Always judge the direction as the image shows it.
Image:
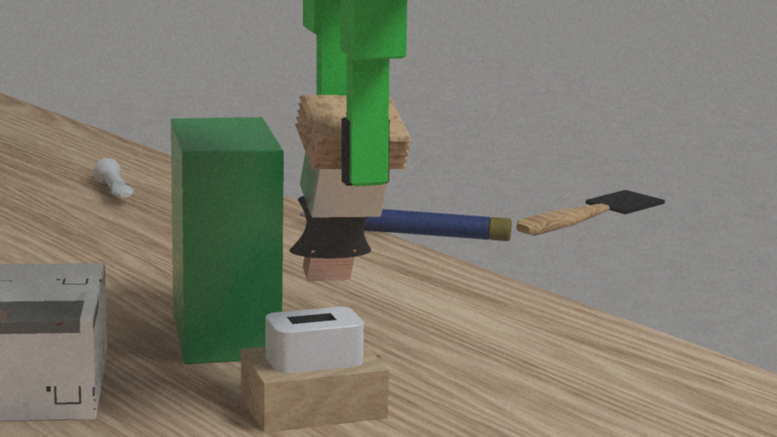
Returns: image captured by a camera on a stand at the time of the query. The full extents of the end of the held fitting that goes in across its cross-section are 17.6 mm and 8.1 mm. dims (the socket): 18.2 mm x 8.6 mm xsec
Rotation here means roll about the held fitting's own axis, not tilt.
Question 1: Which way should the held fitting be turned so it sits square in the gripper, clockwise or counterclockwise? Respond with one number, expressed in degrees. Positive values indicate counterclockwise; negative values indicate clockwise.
0
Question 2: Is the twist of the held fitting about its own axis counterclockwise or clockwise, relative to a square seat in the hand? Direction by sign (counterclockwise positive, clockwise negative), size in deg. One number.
0
